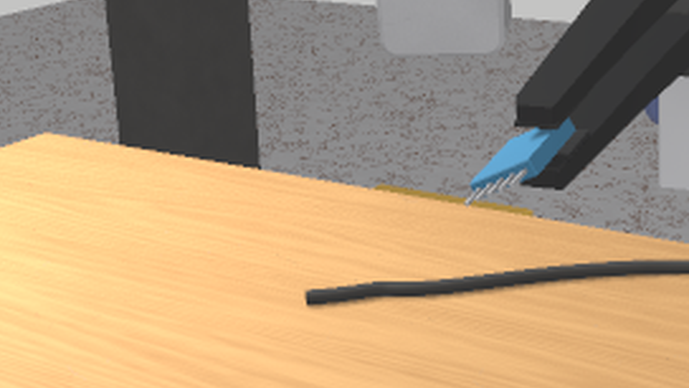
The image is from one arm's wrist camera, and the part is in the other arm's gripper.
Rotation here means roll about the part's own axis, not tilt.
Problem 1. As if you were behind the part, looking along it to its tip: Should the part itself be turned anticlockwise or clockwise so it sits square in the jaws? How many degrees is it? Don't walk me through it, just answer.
anticlockwise, 28°
